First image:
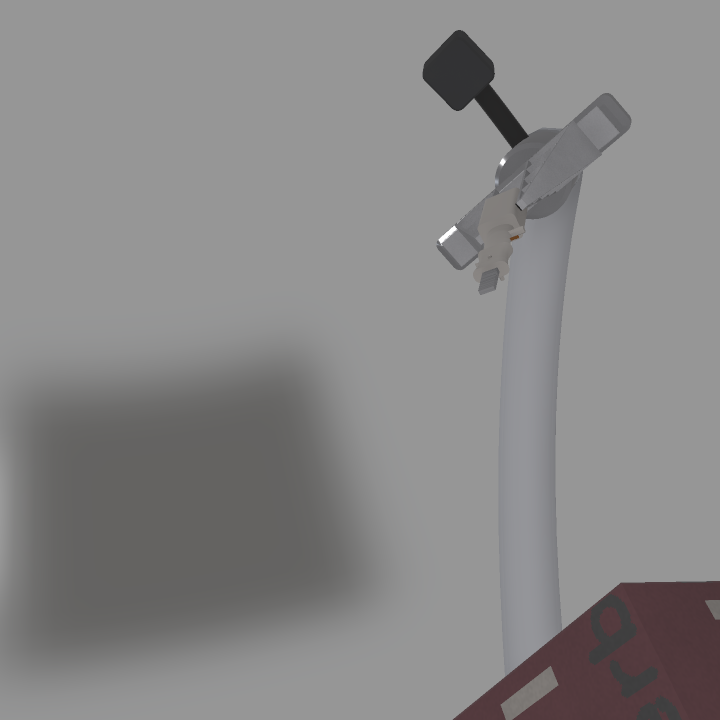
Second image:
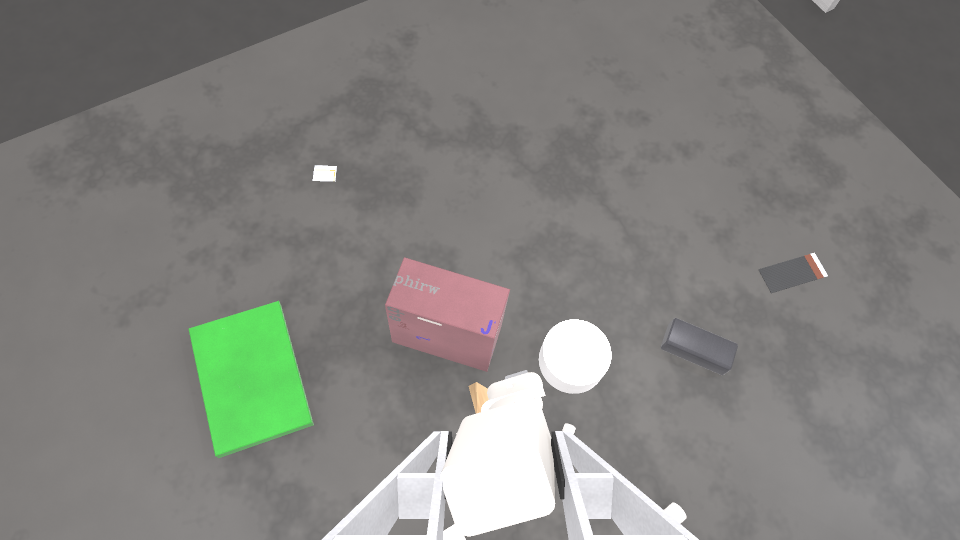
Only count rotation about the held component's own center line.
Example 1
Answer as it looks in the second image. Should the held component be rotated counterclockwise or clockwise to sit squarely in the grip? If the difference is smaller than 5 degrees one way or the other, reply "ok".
clockwise

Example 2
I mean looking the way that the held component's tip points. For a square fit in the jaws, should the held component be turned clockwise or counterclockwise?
clockwise

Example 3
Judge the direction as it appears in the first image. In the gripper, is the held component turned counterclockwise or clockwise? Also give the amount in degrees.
clockwise, 18 degrees

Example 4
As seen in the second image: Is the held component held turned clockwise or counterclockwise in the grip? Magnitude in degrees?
counterclockwise, 18 degrees
